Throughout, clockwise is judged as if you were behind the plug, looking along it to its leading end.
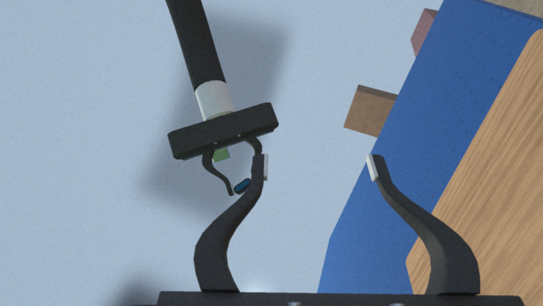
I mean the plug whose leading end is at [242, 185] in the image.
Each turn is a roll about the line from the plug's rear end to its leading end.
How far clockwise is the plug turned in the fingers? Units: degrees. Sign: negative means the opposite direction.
17
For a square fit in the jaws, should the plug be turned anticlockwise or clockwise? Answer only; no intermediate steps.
Anticlockwise
